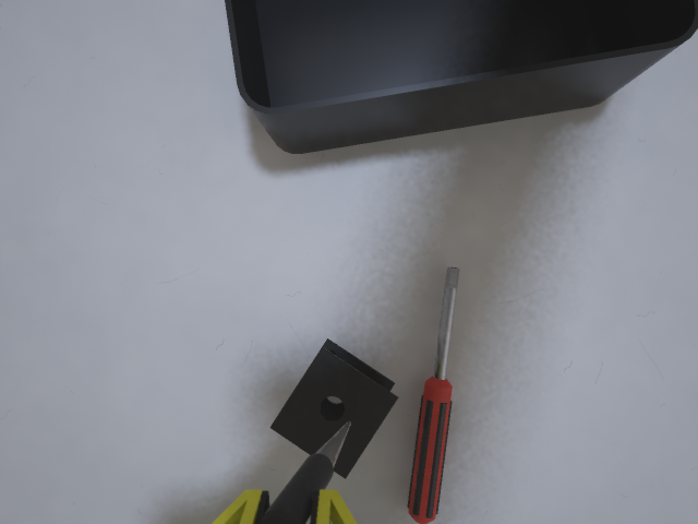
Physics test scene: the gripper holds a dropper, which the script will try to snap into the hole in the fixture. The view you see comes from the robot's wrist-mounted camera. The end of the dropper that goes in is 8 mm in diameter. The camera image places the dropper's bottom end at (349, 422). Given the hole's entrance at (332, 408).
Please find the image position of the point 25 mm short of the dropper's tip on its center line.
(333, 446)

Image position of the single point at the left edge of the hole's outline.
(320, 406)

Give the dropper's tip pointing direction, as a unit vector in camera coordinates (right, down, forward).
[0.22, 0.03, 0.98]

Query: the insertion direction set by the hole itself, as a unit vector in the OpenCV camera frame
[0.04, 0.02, 1.00]

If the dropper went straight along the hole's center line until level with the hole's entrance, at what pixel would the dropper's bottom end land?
(349, 419)

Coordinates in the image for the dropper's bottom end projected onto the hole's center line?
(331, 411)

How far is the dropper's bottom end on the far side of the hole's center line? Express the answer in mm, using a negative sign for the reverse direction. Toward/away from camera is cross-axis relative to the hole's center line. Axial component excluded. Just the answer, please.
3

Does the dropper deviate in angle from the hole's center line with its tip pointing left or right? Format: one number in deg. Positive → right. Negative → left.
10

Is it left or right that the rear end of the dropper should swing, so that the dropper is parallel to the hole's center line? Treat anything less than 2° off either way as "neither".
right
